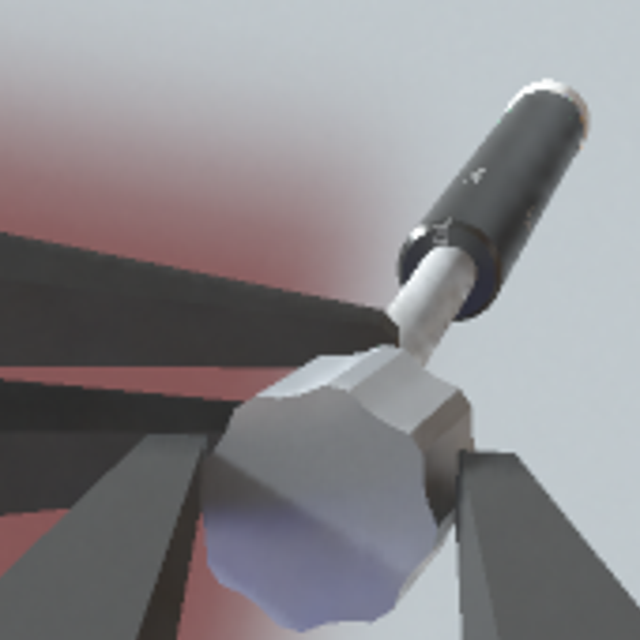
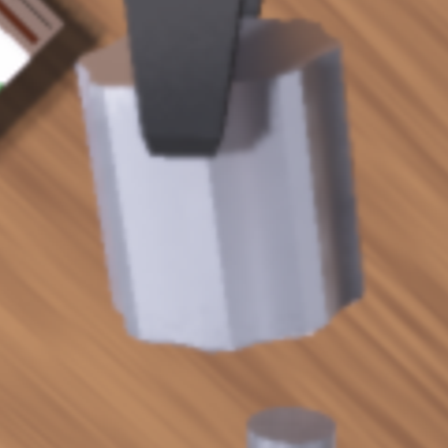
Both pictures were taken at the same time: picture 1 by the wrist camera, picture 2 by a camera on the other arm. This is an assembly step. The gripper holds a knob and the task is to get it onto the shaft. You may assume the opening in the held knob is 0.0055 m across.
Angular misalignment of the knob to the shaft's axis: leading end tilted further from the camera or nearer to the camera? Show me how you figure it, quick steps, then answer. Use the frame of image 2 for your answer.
Leading end at (240, 301)
10 mm back along its center line: (219, 139)
If it were straight, that would be at (246, 136)
The difference has a component of 1.5 px nearer to the camera
At about 4.95 px/mm, that's 1.5 / 4.95 = 0.3 mm
Its back end leans asin(0.3 / 10) = 2° that way, so its leading end points further from the camera
Final answer: Further
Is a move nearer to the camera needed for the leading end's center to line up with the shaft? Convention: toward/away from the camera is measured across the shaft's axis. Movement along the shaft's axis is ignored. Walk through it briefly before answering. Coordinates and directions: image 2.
Image 2: leading end at (240, 301), shaft at (291, 424)
Image 1: leading end at (374, 454), shaft at (322, 463)
Let g be the gap along the axis, d the offset away from image 2's camera, and s the offset to the right in image 2
s ≈ -3.3 mm
In image 2 it looks 7.1 mm out along the axis: 0.91 g + 0.41 d + 0.01 s = 7.1
In image 1 it looks 2.5 mm across the axis (right is positive): 0.87 d + 0.5 s = 2.5
Solving: g = 5.7 mm, d = 4.8 mm
Final answer: Yes
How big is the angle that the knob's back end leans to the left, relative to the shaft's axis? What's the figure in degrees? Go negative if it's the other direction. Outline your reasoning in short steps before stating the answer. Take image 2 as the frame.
Leading end at (240, 301)
10 mm back along its center line: (219, 139)
If it were straight, that would be at (246, 136)
The difference has a component of 26.1 px to the left
At about 17.71 px/mm, that's 26.1 / 17.71 = 1.5 mm
Its back end leans asin(1.5 / 10) = 9° that way, so its leading end points to the right
Final answer: 9
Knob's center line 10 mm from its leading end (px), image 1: (335, 489)
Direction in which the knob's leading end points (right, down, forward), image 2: [0.08, 0.91, 0.40]
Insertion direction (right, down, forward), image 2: [-0.06, 0.93, 0.37]
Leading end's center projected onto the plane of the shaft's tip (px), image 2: (237, 389)
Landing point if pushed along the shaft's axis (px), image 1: (392, 425)
